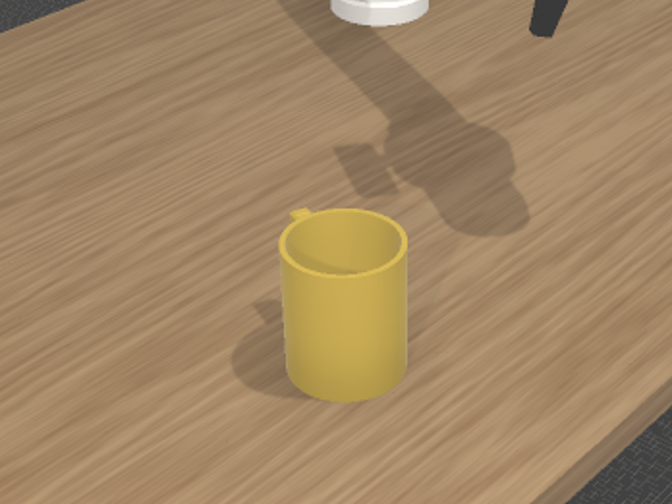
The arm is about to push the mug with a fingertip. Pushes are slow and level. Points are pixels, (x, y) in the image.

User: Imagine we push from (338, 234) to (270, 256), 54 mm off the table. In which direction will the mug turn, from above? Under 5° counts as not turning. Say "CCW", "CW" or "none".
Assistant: CCW
